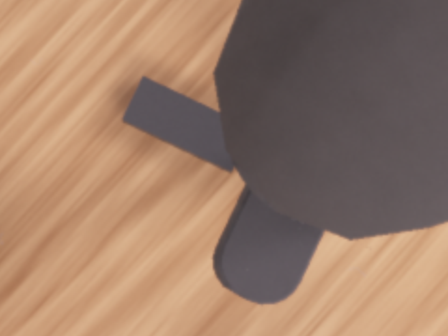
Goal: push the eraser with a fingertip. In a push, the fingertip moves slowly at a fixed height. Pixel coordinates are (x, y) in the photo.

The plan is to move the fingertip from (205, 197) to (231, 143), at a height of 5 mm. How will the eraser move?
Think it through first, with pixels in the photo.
In the photo, it goes mostly up.
The center of mass is at (187, 125).
The push's line passes right of the center of mass.
Pushing up, right of the center of mass, turns it counterclockwise.
Answer: It slides, and turns counterclockwise by about 25° (seen from above).
